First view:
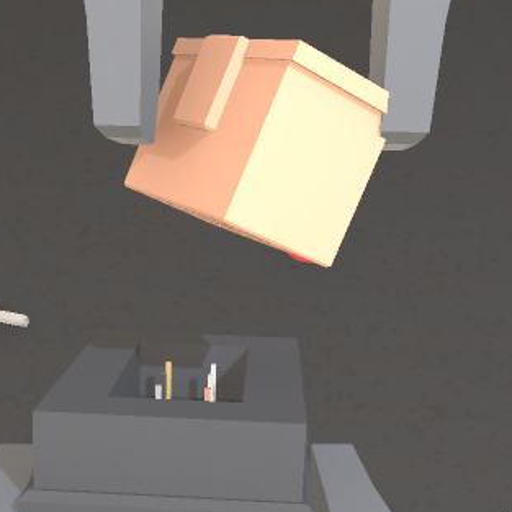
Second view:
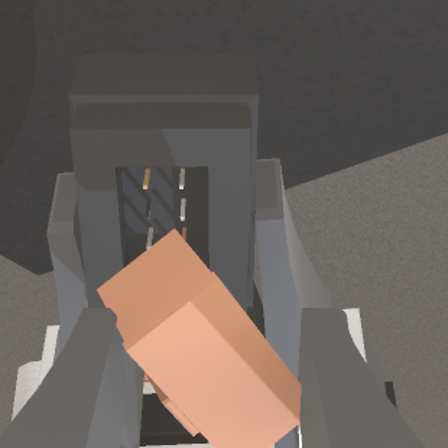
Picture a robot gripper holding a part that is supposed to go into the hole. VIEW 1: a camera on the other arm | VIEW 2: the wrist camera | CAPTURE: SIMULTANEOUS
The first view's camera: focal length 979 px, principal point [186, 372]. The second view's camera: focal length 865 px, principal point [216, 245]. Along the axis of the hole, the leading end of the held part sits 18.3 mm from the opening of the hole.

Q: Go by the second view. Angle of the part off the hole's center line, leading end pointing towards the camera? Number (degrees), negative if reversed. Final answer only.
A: -10

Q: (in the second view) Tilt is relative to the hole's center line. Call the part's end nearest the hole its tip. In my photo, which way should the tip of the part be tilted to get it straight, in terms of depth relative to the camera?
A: Toward the camera

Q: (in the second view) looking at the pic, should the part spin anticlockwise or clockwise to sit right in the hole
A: clockwise

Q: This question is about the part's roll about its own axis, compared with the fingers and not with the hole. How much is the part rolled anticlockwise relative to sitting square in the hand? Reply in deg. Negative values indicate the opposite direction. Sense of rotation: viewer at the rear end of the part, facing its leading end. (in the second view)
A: 33

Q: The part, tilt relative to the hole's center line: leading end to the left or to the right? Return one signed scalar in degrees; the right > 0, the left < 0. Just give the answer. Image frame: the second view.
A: -20

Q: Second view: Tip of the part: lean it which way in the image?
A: Right

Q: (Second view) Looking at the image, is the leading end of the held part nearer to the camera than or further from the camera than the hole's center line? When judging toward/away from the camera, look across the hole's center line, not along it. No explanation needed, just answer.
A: further

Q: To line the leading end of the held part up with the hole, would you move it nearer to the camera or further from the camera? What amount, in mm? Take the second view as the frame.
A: nearer, 2 mm

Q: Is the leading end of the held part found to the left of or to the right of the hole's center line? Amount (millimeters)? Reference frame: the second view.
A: right, 4 mm
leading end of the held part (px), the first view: [219, 224]
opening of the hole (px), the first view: [185, 369]
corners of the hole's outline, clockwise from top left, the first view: [140, 342], [249, 346], [242, 402], [106, 396]
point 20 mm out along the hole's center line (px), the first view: [189, 206]
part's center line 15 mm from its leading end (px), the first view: [270, 101]
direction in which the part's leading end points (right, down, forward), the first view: [-0.39, 0.91, 0.13]
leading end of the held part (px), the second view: [183, 316]
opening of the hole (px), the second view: [164, 238]
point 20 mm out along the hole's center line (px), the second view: [158, 309]
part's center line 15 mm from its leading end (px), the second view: [218, 366]
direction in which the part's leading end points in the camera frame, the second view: [-0.35, -0.39, 0.85]
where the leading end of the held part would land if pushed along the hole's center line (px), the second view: [187, 251]
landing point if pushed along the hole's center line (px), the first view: [214, 375]
